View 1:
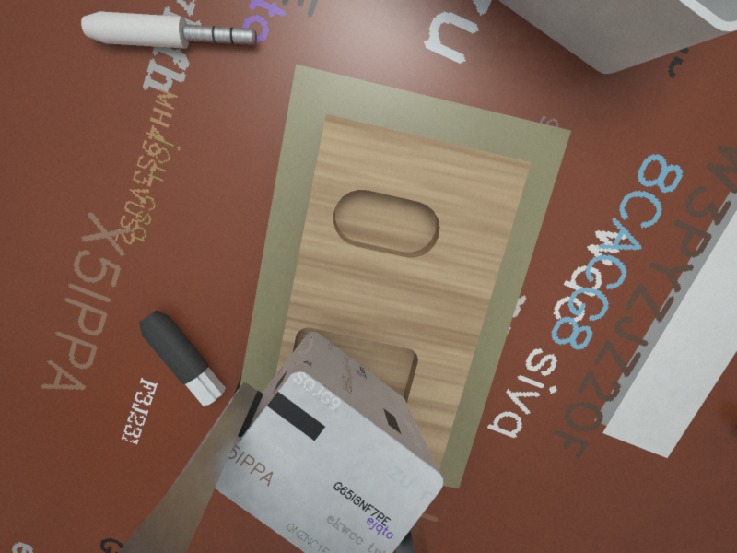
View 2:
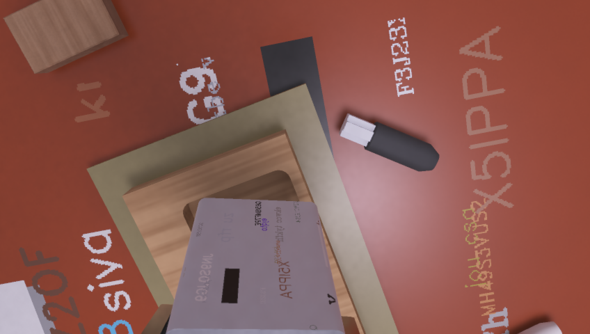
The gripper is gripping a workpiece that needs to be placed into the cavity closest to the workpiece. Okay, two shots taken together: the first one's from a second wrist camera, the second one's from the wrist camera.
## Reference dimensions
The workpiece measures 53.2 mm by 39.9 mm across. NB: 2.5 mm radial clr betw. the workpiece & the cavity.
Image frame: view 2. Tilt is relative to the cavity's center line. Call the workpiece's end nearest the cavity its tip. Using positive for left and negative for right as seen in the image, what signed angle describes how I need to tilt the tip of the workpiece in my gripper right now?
-6.4°

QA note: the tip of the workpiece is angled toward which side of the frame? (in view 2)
Left

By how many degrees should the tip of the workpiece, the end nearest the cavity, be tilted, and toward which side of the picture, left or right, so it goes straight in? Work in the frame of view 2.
6.4° to the right

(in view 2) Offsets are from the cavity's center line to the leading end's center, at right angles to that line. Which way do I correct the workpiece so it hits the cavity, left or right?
left

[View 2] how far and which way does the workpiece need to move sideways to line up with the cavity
5.0 mm left

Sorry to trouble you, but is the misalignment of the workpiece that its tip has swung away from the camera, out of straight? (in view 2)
No

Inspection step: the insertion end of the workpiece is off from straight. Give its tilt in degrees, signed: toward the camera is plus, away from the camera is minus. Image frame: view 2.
10.9°

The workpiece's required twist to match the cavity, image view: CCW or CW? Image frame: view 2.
CCW

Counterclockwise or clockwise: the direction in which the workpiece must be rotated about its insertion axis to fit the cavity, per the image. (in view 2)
counterclockwise

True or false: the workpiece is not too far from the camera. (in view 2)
True

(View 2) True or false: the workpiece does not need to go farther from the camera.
False

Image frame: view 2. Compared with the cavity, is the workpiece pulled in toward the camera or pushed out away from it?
Pulled in
